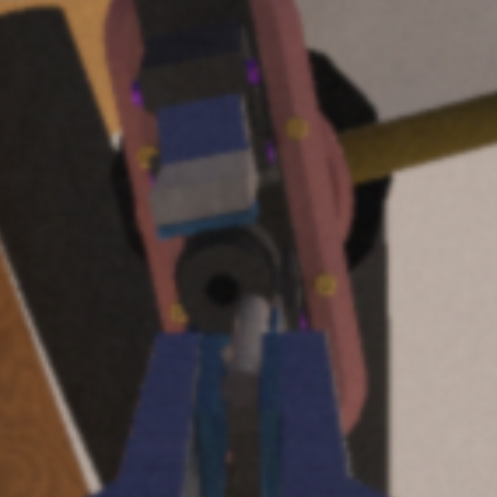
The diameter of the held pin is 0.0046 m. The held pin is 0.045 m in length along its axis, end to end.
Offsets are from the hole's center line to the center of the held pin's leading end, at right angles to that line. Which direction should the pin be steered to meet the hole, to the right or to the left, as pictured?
It should be steered to the left.
